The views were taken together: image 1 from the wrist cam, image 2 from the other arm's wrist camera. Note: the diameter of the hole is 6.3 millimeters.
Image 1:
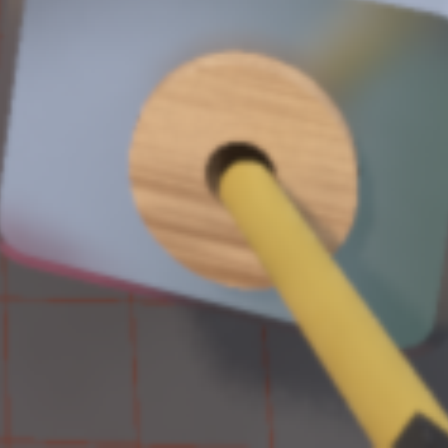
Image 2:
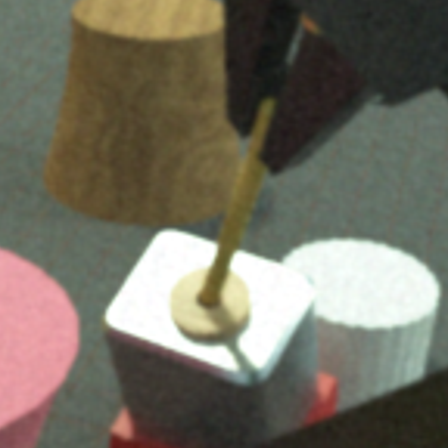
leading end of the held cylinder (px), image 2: (210, 295)
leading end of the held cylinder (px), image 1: (247, 190)
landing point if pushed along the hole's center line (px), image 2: (211, 299)
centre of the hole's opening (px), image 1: (241, 177)
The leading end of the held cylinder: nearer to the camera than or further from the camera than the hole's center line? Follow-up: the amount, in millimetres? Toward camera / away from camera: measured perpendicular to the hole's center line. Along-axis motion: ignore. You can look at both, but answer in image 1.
further, 0.3 mm
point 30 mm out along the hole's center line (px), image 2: (194, 210)
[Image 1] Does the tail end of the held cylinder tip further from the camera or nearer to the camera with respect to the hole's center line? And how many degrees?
nearer, 4°
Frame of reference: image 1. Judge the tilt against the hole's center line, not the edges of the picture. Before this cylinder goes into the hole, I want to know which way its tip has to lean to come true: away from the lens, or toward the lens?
Toward the lens
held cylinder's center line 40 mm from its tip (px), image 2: (248, 186)
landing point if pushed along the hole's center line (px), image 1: (248, 182)
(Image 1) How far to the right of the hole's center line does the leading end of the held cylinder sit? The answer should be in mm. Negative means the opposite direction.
0.7
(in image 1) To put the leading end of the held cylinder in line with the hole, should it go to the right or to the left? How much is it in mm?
left, 0.7 mm
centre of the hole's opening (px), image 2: (209, 297)
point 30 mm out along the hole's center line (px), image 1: (217, 336)
